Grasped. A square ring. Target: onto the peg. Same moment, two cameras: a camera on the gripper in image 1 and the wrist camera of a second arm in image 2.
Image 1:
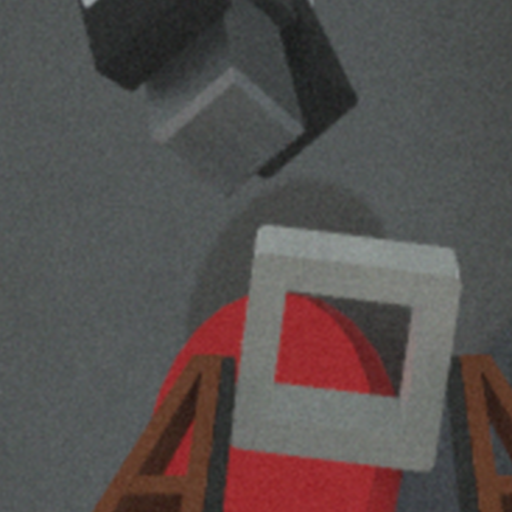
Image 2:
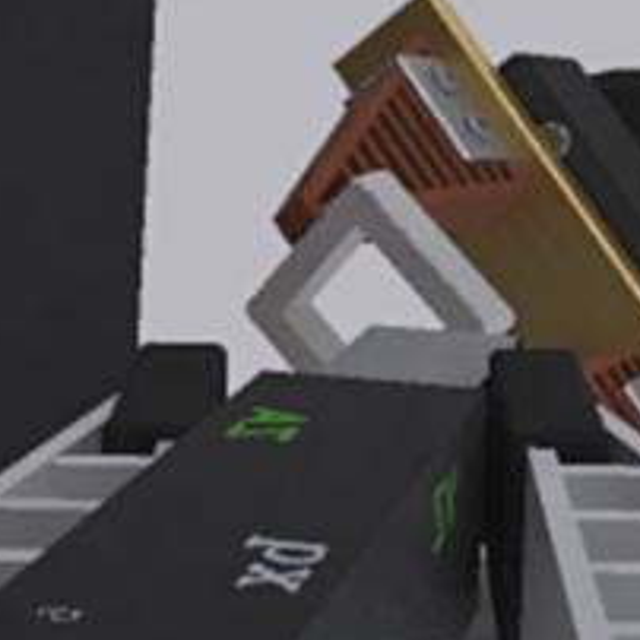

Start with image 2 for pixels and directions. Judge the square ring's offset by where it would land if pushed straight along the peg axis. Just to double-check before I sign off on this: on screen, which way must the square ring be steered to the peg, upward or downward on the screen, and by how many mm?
Downward, 1.6 mm
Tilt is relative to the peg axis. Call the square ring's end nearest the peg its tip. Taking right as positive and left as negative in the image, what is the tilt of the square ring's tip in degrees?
-16.6°
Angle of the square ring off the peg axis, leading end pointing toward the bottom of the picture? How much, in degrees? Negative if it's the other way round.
0.0
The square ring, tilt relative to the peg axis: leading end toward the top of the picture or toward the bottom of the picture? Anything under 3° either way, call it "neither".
neither
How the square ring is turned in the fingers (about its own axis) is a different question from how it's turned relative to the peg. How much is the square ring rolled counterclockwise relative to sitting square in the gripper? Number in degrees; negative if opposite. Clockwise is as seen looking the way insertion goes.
-7.7
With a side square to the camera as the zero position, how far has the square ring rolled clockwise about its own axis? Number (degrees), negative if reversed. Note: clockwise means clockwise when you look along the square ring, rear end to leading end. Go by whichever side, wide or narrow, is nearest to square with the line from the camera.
23.5
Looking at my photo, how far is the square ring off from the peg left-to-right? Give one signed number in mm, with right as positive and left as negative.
-13.7 mm
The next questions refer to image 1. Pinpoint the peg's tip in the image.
(229, 139)
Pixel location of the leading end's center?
(344, 329)
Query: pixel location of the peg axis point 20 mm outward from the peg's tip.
(249, 254)
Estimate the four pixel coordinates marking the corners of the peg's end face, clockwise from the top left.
(163, 142), (233, 82), (294, 136), (226, 195)
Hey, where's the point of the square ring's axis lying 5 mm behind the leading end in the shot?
(344, 357)
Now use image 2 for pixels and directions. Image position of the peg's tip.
(443, 399)
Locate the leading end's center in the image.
(360, 319)
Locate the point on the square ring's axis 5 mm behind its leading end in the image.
(384, 310)
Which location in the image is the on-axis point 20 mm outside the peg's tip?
(485, 348)
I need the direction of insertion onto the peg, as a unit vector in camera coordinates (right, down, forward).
[-0.27, 0.20, -0.94]
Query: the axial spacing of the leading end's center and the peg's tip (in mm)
22.4 mm
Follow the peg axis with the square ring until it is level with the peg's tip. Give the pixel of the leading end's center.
(301, 372)
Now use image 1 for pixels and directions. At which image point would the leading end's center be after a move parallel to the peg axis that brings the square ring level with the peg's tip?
(310, 194)
